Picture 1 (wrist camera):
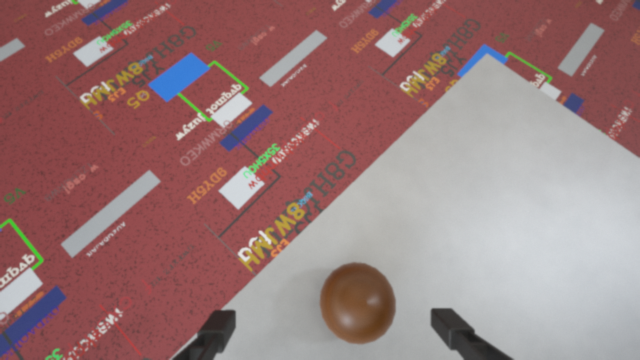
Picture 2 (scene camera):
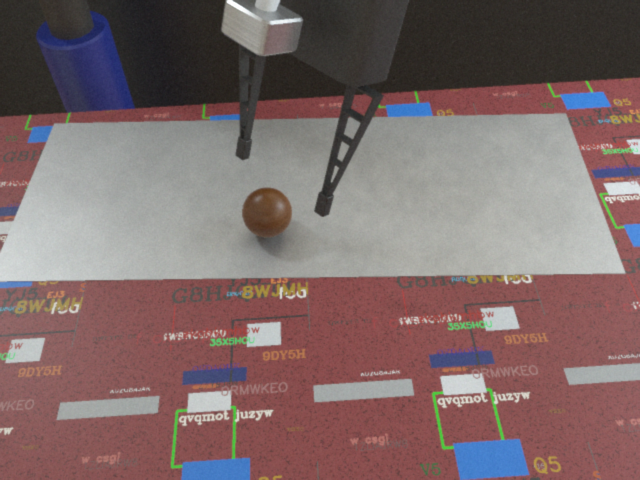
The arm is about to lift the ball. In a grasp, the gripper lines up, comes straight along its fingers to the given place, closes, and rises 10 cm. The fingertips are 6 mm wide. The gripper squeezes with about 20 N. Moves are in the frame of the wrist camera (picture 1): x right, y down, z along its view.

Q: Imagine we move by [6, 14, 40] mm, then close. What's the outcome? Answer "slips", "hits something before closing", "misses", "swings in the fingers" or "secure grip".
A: secure grip

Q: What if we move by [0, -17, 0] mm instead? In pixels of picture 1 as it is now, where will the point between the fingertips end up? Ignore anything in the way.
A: [335, 281]

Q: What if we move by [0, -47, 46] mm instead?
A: [330, 208]

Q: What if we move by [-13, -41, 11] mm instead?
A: [307, 226]

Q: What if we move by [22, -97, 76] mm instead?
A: [358, 135]

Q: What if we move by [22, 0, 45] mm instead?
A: [366, 283]

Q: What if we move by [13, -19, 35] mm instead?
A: [353, 256]

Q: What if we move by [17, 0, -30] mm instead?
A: [384, 357]
